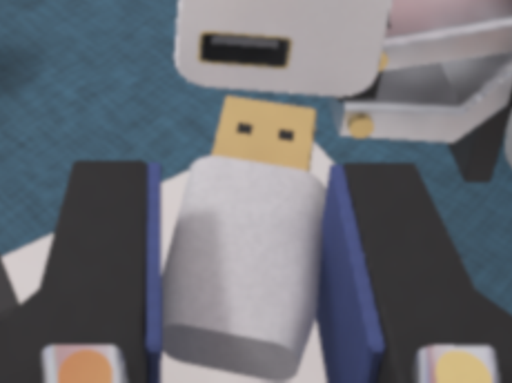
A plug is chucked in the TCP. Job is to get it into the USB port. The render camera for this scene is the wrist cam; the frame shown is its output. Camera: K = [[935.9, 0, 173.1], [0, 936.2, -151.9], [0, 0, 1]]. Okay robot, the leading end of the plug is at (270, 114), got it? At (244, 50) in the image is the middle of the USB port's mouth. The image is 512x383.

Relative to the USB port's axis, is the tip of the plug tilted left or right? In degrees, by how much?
10° right

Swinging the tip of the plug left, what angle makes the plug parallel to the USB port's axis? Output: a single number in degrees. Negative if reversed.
10

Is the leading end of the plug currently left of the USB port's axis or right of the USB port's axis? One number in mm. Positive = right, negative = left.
3

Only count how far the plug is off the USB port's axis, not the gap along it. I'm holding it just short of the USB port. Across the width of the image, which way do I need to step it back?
To the left.

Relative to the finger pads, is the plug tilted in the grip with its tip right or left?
right

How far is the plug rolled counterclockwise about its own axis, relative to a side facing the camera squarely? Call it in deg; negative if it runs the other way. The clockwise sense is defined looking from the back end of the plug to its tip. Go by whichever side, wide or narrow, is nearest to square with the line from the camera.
5

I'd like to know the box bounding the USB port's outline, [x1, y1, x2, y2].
[199, 32, 290, 67]

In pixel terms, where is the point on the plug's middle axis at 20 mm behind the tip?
(248, 235)

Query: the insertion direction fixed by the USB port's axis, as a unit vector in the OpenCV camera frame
[0.05, -0.46, 0.89]

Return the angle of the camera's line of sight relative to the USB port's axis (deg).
40

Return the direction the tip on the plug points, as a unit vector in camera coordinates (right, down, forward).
[0.21, -0.45, 0.87]

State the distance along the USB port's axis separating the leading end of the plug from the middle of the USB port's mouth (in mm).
13

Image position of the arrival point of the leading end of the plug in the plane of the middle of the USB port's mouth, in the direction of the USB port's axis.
(266, 50)
